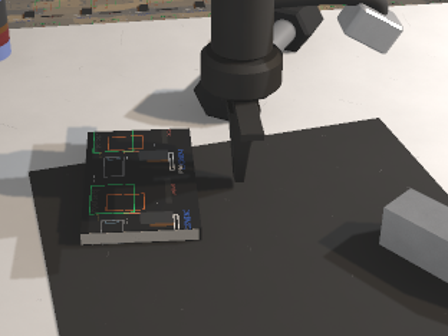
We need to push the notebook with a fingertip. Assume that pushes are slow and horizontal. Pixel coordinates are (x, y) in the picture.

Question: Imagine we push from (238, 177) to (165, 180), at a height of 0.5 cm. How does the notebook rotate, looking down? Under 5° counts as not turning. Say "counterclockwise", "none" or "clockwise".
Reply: none
